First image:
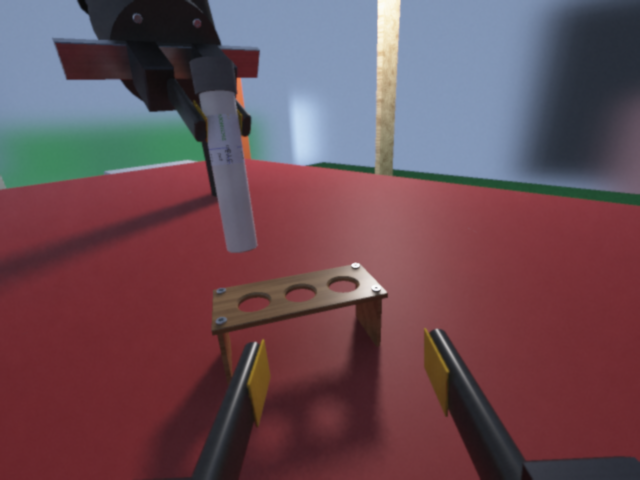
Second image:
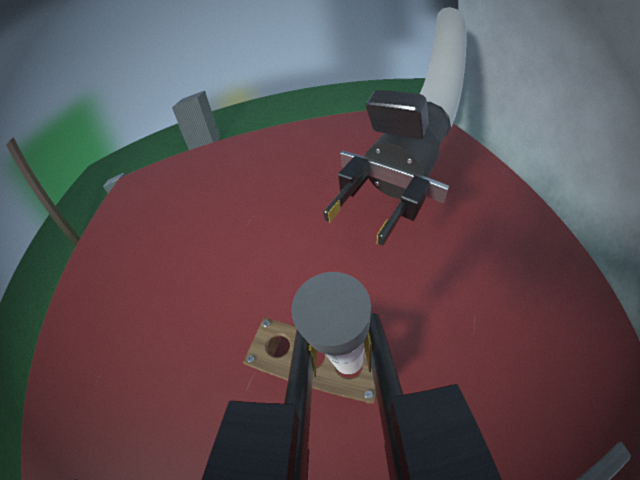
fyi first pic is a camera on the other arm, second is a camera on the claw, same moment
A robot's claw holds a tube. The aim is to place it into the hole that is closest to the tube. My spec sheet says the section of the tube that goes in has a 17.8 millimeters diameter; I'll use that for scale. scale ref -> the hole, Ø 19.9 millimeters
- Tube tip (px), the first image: [242, 248]
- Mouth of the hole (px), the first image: [253, 301]
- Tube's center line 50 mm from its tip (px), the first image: [228, 163]
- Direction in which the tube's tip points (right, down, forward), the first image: [0.09, 0.96, 0.27]
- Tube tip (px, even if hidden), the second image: [348, 360]
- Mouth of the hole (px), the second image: [349, 365]
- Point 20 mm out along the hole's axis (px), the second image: [348, 358]
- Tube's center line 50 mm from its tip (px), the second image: [343, 345]
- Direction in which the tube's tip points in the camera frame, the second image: [0.15, 0.58, 0.80]
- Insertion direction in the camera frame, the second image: [0.12, 0.67, 0.73]
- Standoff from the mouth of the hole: 34.2 mm
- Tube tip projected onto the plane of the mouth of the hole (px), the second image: [349, 372]
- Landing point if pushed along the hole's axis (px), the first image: [250, 297]
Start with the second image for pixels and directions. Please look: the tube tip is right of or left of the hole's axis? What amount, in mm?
0.0 mm
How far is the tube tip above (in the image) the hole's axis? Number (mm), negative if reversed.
-5.5
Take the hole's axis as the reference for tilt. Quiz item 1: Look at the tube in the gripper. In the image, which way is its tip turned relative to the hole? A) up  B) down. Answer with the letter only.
A
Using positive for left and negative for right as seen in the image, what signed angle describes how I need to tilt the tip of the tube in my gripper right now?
2°
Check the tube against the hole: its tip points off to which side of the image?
Right
